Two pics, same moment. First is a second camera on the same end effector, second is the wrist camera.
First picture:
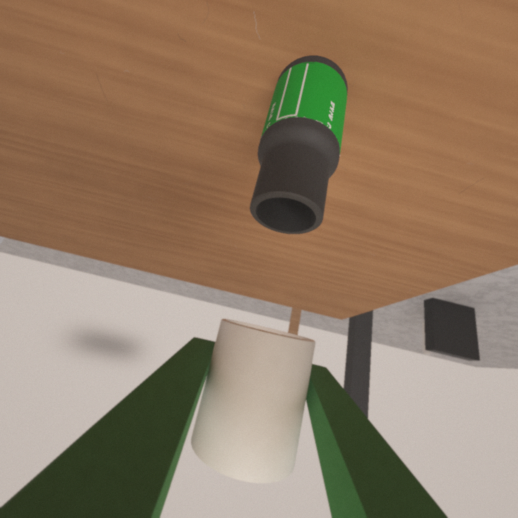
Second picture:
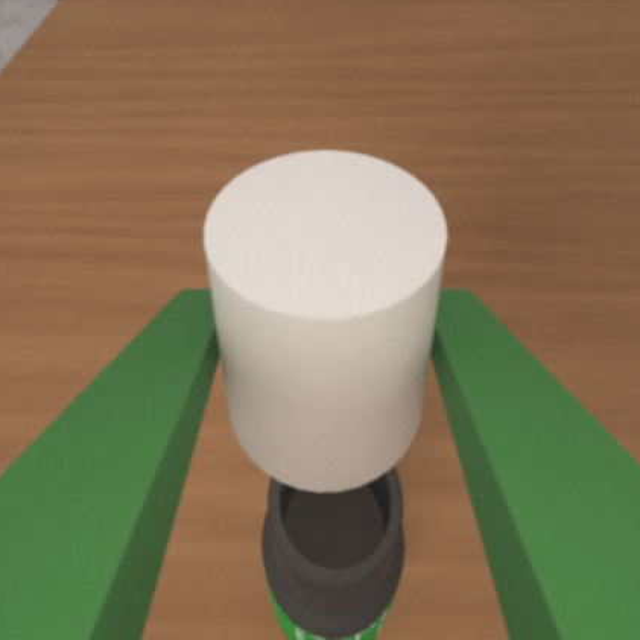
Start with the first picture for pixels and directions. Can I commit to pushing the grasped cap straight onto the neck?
Not yet. Tilt the grasped cap's back end 9° closer to the camera, pivoting on its leading end. Shift the grasped cap 2 mm left and 4 mm closer to the camera. Then push it straight on.
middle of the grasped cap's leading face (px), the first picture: (267, 329)
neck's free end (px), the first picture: (285, 216)
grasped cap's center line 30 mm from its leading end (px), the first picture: (243, 442)
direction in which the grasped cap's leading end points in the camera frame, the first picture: [0.22, -0.95, 0.21]
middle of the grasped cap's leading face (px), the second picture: (325, 384)
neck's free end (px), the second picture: (335, 496)
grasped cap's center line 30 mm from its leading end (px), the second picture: (325, 225)
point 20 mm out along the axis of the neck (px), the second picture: (337, 454)
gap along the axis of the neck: 37 mm
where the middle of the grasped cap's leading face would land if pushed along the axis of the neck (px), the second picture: (324, 475)
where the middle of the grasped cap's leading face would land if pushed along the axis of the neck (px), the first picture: (289, 222)
